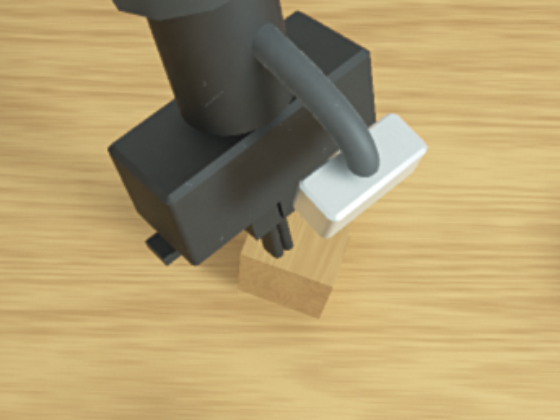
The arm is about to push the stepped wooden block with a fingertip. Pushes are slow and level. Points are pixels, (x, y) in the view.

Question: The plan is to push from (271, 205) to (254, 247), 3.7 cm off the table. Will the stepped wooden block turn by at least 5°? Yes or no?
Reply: Yes
